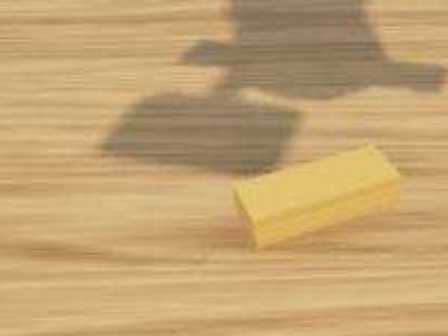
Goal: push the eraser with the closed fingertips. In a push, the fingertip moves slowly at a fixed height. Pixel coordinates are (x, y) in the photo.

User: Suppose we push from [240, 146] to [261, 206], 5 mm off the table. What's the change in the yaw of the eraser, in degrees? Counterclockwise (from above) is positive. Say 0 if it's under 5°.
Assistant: 29
